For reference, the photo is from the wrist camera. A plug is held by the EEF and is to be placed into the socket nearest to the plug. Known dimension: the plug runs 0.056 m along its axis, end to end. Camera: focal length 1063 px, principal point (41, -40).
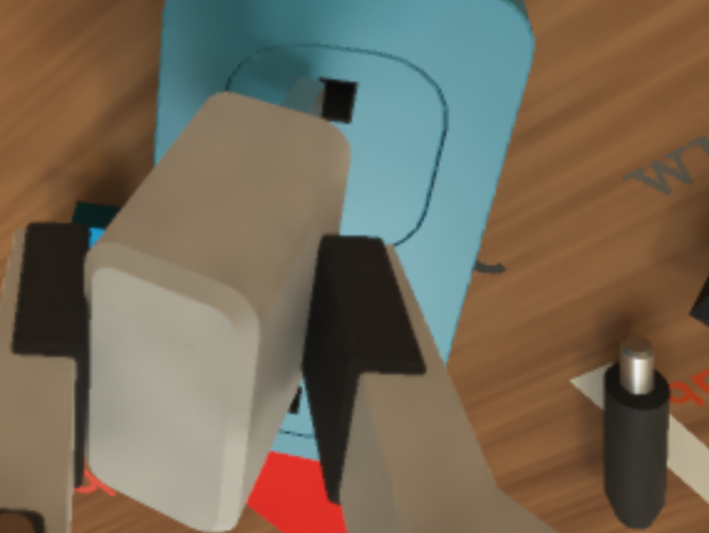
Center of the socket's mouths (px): (325, 154)
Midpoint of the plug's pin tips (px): (304, 153)
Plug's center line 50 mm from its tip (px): (175, 371)
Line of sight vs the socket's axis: 40 deg
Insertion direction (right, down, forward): [0.24, -0.50, 0.83]
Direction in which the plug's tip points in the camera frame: [0.50, -0.39, 0.77]
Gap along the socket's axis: 3 mm
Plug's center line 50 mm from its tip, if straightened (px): (290, 429)
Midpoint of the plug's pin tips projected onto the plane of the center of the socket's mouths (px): (304, 140)
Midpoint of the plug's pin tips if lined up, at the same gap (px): (325, 168)
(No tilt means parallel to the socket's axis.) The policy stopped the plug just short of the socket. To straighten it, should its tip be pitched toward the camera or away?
Its tip should be pitched toward the camera.
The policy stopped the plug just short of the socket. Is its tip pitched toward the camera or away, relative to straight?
Its tip is pitched away from the camera.
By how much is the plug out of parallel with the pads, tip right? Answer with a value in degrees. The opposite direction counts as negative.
26
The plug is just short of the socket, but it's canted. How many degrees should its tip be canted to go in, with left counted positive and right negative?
+16°
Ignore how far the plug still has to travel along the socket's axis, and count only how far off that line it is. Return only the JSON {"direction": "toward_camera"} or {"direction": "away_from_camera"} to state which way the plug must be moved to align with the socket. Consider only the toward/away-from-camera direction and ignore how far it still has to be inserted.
{"direction": "away_from_camera"}
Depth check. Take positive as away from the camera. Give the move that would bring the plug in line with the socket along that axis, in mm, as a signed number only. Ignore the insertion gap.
+3
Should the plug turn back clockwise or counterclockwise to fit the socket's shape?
clockwise
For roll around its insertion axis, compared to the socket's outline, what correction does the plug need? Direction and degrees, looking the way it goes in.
Clockwise 2°
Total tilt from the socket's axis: 17 deg
